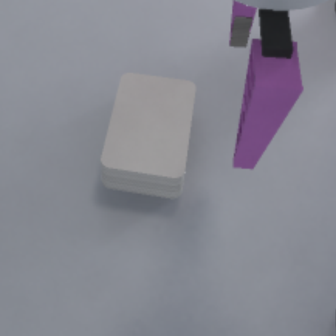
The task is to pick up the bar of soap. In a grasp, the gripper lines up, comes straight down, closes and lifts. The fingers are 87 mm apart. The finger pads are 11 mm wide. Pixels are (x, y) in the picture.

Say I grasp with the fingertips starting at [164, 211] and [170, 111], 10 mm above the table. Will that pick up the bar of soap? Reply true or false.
false
